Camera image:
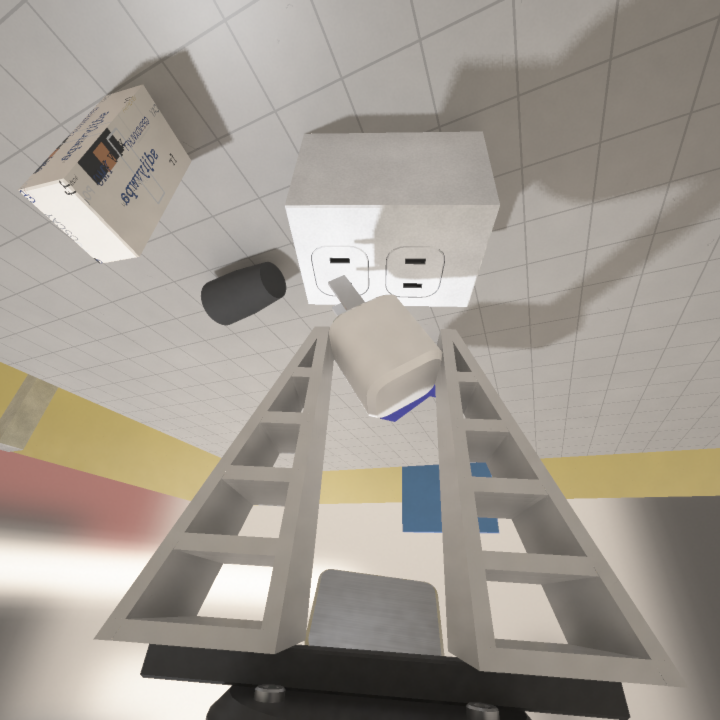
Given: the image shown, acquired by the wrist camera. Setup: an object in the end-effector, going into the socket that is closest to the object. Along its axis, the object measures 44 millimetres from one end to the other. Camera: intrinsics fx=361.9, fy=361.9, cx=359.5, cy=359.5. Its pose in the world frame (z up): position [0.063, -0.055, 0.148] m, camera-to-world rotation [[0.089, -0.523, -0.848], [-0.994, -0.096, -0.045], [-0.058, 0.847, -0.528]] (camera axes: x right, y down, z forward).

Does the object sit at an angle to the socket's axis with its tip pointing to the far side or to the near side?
Far side

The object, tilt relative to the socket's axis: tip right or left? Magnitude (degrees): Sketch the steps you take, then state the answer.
Tip at (337, 292)
30 mm back along its center line: (381, 354)
If it were straight, that would be at (328, 365)
The difference has a component of 51.5 px right
At about 3.24 px/mm, that's 51.5 / 3.24 = 15.9 mm
Its rear end leans asin(15.9 / 30) = 32° that way, so its tip points left
Final answer: 32° left

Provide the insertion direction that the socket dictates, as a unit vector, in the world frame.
[0.00, 0.00, -1.00]

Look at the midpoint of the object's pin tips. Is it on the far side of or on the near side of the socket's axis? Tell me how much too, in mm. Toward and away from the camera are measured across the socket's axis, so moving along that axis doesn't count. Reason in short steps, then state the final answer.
Tip at (337, 292), socket at (341, 273)
Gap along the axis ≈ 16.0 mm
Pushed straight in, it lands at (341, 260)
Its miss has a component of 12.9 px to the near side
Scale that way ≈ 1.95 px/mm
Offset = 12.9 / 1.95 = 6.6 mm
Final answer: 6.6 mm to the near side

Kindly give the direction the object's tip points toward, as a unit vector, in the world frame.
[-0.07, 0.53, -0.84]

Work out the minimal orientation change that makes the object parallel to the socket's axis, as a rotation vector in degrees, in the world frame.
[-32, -4, 0]

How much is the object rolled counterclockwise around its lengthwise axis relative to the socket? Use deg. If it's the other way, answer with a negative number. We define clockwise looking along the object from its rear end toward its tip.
0

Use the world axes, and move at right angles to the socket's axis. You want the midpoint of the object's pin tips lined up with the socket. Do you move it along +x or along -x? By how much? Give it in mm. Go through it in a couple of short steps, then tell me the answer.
Move right ≈ 0.5 mm, along [-0.04, -1.00, 0.00]
Move to the far side ≈ 6.6 mm, along [-1.00, 0.04, 0.00]
x: 0.5 × -0.04 + 6.6 × -1.0 = -6.6 mm
Final answer: 6.6 mm -x

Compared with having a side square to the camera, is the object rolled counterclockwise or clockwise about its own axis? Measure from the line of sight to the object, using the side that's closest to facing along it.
Clockwise
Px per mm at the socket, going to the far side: 1.9
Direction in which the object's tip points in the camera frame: [-0.49, -0.73, 0.48]
